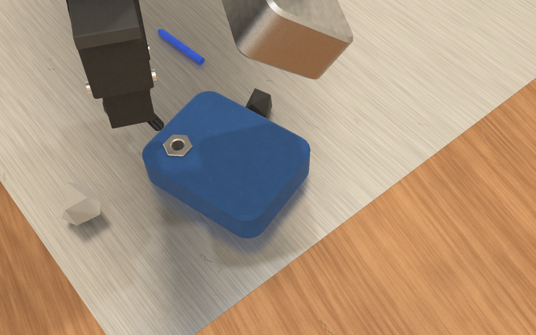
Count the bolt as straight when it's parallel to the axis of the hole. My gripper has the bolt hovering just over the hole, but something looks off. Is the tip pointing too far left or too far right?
Too far right.

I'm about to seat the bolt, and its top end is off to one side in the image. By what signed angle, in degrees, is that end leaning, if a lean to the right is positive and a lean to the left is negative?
-18°

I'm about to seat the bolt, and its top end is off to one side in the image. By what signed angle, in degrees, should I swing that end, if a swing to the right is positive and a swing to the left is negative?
18°

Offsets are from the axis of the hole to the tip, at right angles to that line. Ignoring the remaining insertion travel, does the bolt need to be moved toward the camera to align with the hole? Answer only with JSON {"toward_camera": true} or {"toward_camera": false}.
{"toward_camera": true}

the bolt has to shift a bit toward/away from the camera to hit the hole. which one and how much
toward, 5 mm

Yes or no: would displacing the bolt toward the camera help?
Yes

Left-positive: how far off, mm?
7 mm

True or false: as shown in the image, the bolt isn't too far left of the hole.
False
